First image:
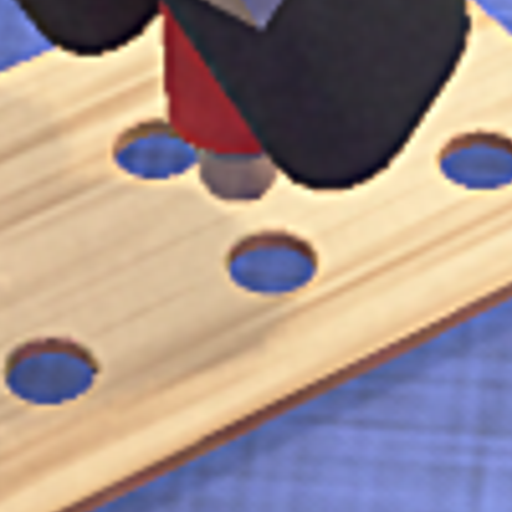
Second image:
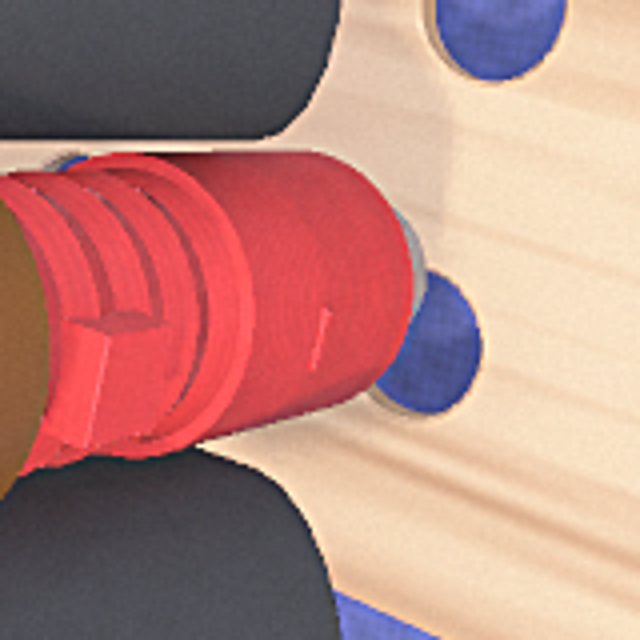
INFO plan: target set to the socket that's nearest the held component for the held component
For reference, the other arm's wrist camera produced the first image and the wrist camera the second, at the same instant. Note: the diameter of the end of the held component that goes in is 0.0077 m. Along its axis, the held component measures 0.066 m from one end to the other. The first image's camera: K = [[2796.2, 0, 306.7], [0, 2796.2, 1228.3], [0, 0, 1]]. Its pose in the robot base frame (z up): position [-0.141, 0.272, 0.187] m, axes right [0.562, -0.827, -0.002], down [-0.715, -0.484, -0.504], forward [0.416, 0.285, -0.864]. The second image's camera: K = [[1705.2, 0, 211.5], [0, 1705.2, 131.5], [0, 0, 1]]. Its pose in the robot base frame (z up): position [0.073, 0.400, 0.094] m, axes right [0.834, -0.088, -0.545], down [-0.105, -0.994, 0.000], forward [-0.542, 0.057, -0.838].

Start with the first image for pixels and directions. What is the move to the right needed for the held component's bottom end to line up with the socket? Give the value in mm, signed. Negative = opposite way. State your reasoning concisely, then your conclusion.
Tip at (239, 180), socket at (271, 260)
Gap along the axis ≈ 6.1 mm
Pushed straight in, it lands at (240, 234)
Its miss has a component of 30.6 px to the left
Scale that way ≈ 10.71 px/mm
Offset = 30.6 / 10.71 = 2.9 mm
=> +2.9

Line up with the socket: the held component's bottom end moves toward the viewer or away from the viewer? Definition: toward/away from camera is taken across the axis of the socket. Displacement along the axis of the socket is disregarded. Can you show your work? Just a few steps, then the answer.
The first image: tip at (239, 180), socket at (271, 260)
The second image: tip at (371, 268), socket at (409, 342)
Let g be the gap along the axis, d the offset away from the first image's camera, and s the offset to the right in the first image
s ≈ -2.9 mm
In the first image it looks 7.0 mm out along the axis: 0.76 g + 0.65 d = 7.0
In the second image it looks 1.0 mm out along the axis: 0.46 g - 0.8 d - 0.39 s = 1.0
Solving: g = 6.1 mm, d = 3.7 mm
=> Toward

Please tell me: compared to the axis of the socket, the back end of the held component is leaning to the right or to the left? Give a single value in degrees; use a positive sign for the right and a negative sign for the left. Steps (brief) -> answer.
Tip at (239, 180)
10 mm back along its center line: (236, 86)
If it were straight, that would be at (236, 86)
The difference has a component of 0.0 px to the right
At about 11.27 px/mm, that's 0.0 / 11.27 = 0.0 mm
Its back end leans asin(0.0 / 10) = 0° that way
=> 0
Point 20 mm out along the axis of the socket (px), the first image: (268, 76)
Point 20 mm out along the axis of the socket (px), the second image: (214, 388)
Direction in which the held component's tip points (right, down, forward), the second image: [0.54, 0.00, 0.84]
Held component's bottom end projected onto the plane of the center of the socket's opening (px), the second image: (423, 261)
